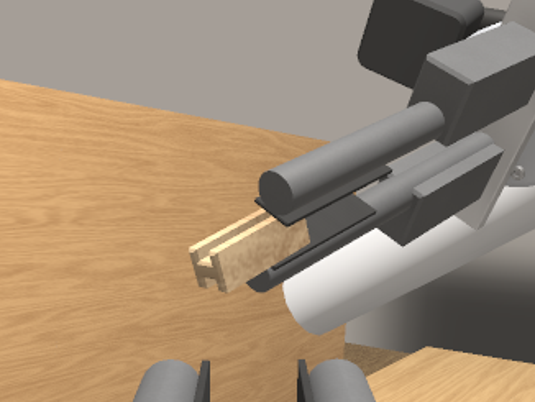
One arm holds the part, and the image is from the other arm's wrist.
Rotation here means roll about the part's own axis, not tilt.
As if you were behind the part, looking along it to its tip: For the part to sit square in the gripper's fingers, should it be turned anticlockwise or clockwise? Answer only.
Anticlockwise

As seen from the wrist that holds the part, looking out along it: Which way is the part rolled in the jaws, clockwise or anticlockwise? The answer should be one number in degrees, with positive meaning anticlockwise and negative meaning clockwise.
-31

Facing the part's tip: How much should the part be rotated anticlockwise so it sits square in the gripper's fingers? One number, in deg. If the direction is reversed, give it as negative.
-31
